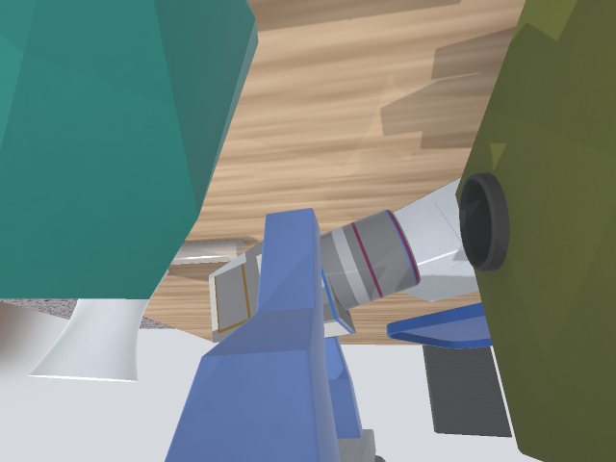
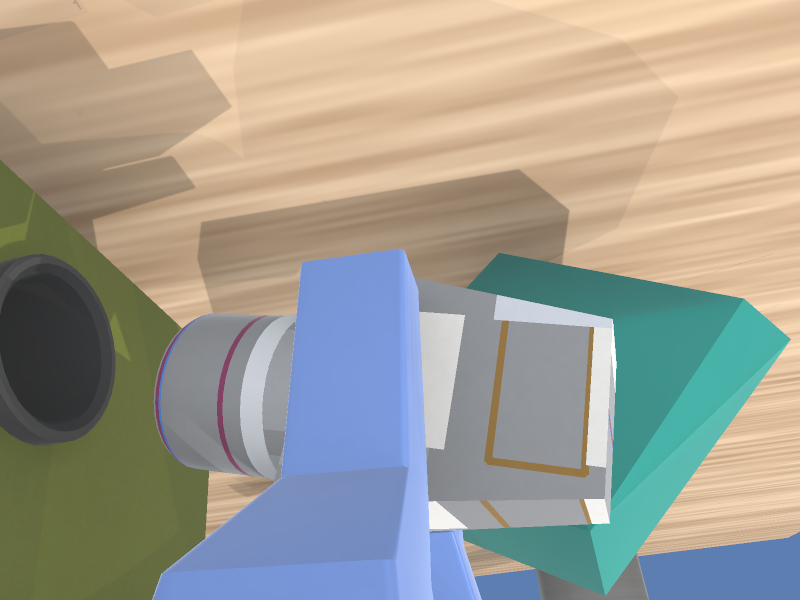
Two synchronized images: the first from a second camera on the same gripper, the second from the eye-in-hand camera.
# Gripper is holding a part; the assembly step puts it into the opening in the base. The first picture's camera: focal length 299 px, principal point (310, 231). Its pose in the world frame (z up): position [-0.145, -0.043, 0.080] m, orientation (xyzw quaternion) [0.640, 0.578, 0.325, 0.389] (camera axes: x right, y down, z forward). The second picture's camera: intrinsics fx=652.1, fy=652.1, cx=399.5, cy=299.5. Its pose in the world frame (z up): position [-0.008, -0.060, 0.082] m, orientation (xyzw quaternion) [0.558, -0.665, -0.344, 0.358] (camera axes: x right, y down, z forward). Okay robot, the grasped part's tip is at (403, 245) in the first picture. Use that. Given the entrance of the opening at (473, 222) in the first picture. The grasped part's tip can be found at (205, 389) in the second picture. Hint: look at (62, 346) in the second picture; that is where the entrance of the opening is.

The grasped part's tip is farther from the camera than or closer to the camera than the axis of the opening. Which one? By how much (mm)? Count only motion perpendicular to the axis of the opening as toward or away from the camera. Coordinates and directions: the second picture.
0.3 mm farther
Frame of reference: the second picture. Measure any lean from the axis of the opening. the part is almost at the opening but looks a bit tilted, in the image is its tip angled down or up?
its tip is angled up.
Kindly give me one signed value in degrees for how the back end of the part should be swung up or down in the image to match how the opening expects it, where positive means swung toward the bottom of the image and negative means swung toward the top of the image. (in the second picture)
-11.1°
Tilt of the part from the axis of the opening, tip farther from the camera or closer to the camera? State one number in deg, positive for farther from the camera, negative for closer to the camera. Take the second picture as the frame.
13.8
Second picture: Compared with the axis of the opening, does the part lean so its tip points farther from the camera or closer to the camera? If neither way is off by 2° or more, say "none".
farther
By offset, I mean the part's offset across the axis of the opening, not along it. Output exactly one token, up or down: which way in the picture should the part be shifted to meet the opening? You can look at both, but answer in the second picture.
up
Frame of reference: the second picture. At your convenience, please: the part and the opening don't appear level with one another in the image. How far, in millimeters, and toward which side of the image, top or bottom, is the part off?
Toward the bottom, 8.5 mm
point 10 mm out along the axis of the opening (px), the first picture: (430, 225)
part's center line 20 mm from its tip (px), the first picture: (324, 275)
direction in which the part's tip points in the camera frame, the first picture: [0.92, -0.36, -0.14]
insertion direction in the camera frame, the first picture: [0.98, -0.07, -0.19]
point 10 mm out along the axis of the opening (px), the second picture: (135, 332)
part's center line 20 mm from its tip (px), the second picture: (351, 401)
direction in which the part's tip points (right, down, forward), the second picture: [-0.93, -0.02, 0.36]
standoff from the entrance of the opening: 17.7 mm
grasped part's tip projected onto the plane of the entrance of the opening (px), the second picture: (74, 412)
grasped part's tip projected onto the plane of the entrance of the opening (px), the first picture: (486, 241)
